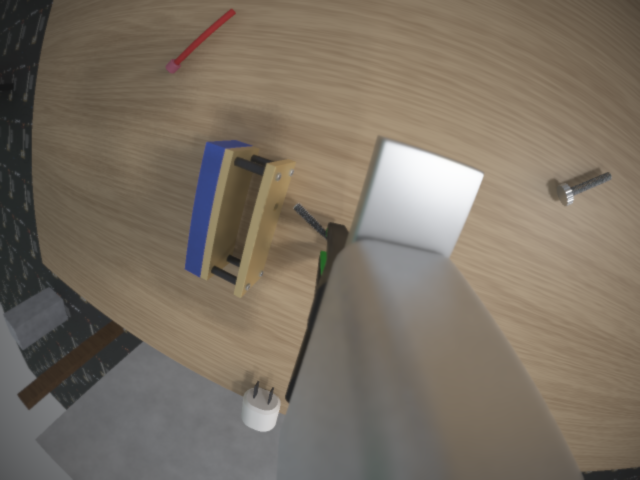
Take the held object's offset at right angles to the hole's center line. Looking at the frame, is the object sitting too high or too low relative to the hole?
Too high

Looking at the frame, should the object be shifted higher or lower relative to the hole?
Lower

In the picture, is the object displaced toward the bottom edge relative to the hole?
No

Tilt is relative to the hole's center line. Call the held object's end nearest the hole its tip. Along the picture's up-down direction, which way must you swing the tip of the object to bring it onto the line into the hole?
Downward

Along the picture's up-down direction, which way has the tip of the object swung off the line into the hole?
Upward
